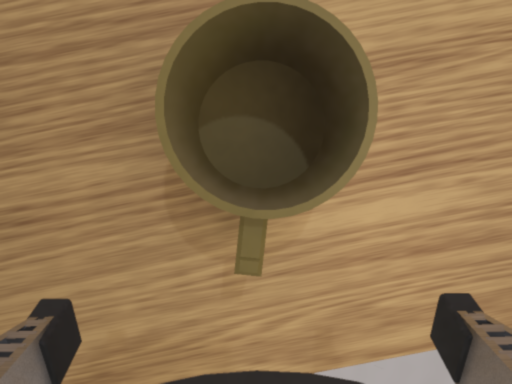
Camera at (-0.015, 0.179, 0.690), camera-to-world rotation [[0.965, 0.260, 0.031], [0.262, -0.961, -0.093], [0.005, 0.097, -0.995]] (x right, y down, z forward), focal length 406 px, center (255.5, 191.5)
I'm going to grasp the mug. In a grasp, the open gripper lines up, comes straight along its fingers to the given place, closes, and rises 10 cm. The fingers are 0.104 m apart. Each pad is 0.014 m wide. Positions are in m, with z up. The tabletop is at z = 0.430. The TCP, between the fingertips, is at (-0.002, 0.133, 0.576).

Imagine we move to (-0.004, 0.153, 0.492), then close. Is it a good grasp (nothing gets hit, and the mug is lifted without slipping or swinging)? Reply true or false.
true

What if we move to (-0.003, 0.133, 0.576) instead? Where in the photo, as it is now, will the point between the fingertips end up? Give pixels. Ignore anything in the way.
(253, 317)

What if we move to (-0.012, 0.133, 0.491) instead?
(235, 243)
